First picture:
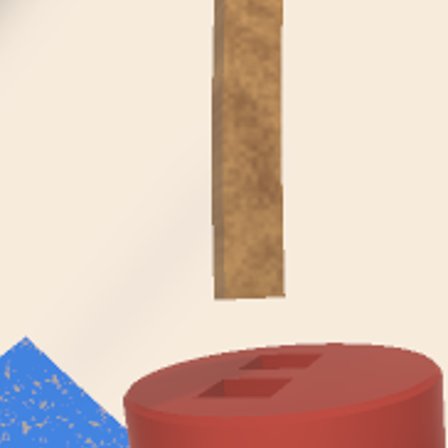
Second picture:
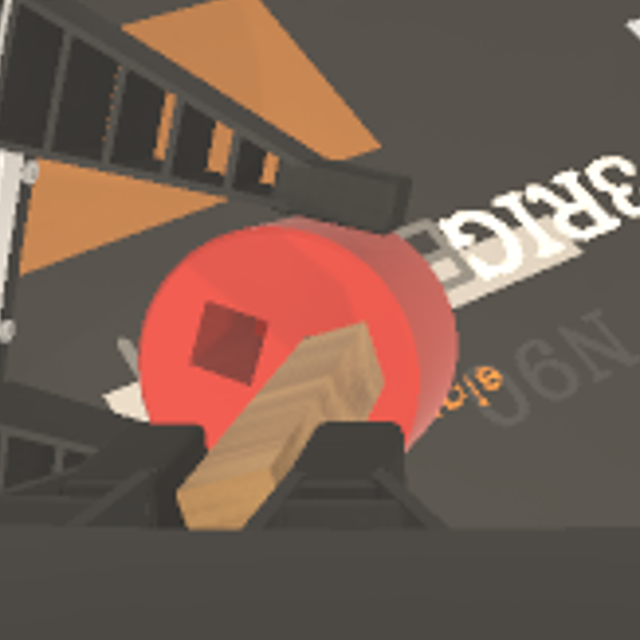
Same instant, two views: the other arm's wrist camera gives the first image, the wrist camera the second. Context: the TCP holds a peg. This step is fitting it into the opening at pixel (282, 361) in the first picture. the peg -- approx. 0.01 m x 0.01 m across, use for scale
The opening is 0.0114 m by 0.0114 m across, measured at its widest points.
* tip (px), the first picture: (248, 298)
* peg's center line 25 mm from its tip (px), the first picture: (245, 151)
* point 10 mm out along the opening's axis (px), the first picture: (277, 300)
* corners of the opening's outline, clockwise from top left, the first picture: (237, 369), (261, 354), (324, 353), (305, 368)
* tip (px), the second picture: (344, 360)
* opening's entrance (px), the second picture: (327, 378)
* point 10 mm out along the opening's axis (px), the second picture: (309, 390)
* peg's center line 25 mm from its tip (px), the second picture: (318, 401)
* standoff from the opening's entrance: 0.0100 m
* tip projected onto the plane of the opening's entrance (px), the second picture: (360, 349)
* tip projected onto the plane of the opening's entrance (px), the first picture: (253, 356)
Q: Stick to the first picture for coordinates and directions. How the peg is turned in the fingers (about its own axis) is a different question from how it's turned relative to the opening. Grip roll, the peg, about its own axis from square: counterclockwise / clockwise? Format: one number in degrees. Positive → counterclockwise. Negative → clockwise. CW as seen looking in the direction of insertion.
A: 15
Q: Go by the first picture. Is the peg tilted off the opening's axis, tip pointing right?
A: no
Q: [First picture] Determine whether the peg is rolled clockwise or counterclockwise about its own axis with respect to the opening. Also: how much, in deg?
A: 33° counterclockwise
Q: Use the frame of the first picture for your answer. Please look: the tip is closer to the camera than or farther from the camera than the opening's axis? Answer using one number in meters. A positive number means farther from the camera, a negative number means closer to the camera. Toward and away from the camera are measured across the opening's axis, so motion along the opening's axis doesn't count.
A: 0.0058
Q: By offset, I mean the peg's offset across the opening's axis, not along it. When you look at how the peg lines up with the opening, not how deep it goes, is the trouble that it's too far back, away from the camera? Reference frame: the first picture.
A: Yes
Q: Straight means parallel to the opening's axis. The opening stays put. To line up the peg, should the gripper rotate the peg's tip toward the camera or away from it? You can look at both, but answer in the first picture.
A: Rotate the tip 7° away from the camera.
